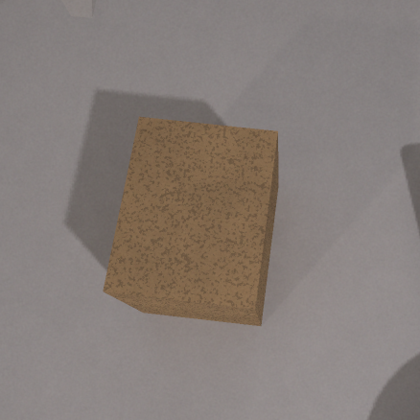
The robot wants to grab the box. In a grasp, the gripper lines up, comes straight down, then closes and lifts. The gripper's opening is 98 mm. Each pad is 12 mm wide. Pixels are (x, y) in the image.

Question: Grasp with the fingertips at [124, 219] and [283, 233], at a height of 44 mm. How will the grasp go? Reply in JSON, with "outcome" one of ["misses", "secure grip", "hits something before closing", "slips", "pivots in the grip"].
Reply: {"outcome": "secure grip"}
